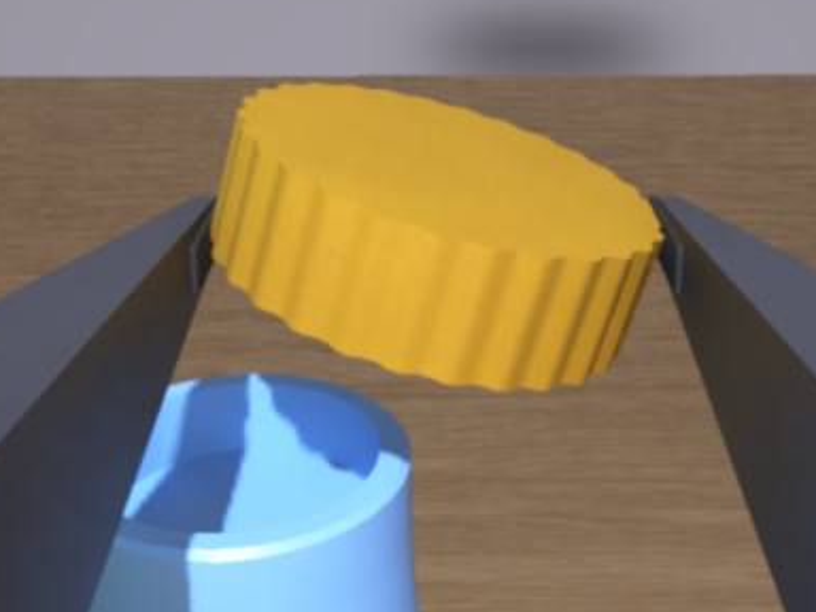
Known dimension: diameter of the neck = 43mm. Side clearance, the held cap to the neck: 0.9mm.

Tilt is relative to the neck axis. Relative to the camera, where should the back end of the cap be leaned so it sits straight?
Away from the camera

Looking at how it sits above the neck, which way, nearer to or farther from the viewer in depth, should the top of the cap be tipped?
Away from the viewer

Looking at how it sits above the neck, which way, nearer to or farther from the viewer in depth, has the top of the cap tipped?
Toward the viewer

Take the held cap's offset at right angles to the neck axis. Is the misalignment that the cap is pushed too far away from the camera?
Yes

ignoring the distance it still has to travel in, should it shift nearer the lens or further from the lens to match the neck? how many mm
nearer the lens, 1.4 mm

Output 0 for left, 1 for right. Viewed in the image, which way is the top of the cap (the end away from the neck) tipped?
1

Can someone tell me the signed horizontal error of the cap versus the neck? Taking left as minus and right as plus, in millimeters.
+22.8 mm
